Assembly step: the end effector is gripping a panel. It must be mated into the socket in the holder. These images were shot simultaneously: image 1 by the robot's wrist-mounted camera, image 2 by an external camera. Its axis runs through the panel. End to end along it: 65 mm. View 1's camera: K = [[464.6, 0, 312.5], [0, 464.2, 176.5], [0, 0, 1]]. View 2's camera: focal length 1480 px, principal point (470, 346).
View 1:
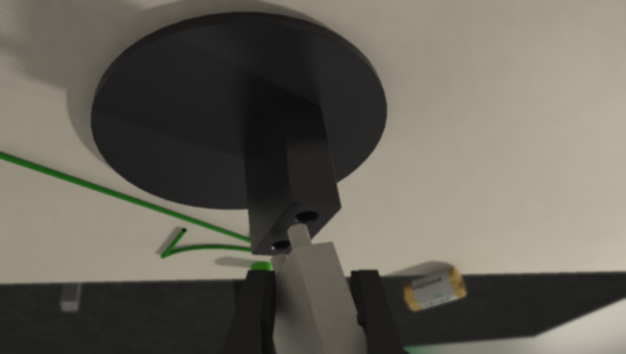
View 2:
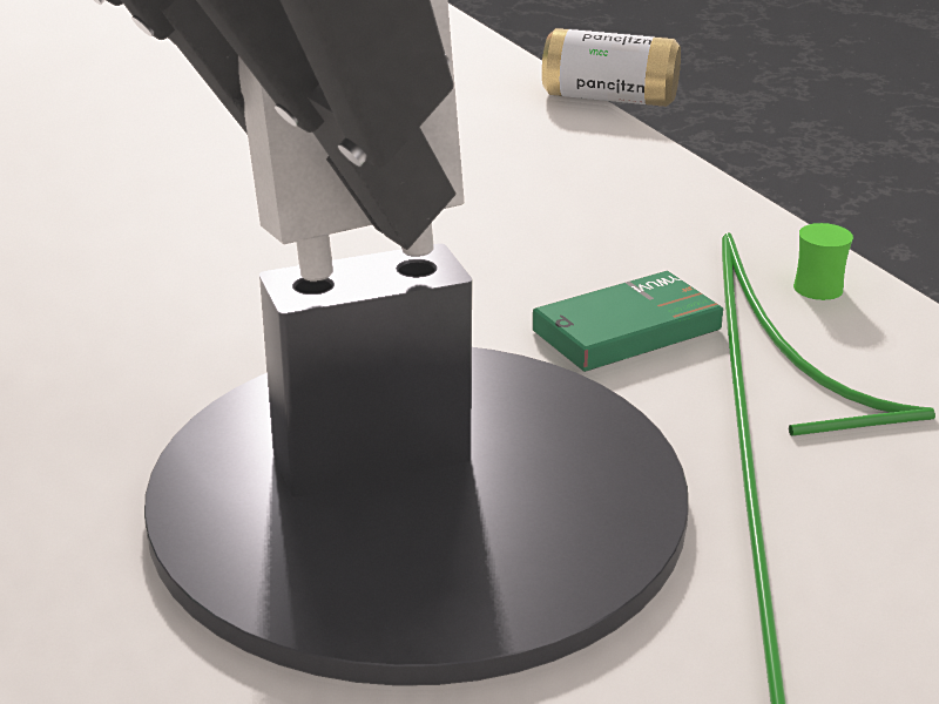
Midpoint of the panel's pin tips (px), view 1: (286, 242)
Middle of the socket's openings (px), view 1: (293, 232)
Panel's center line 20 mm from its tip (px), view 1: (303, 301)
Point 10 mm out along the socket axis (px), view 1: (297, 259)
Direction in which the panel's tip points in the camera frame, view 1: [-0.29, -0.82, 0.49]
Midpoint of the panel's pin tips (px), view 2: (368, 264)
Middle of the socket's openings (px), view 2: (365, 276)
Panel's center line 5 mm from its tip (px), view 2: (365, 239)
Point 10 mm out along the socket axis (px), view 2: (363, 229)
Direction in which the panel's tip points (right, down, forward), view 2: [0.08, 0.92, 0.39]
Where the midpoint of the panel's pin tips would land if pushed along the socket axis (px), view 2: (369, 283)
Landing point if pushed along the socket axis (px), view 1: (285, 231)

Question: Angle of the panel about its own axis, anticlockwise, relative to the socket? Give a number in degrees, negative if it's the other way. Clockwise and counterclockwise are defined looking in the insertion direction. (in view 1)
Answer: 6

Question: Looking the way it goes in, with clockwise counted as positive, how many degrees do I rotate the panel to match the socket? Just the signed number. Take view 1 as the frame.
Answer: +6

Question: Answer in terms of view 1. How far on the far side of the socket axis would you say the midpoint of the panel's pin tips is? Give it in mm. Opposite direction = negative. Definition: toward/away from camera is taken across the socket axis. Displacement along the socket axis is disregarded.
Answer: -1.5

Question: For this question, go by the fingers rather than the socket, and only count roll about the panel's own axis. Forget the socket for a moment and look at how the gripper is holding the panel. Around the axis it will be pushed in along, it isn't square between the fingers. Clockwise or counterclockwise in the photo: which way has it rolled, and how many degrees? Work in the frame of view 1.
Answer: clockwise, 20 degrees

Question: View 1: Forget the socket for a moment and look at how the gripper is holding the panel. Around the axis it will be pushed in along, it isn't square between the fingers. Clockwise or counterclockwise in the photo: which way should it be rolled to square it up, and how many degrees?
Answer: counterclockwise, 20 degrees

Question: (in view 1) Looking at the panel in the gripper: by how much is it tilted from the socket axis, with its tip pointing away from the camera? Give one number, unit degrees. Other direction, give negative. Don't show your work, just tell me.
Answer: -2
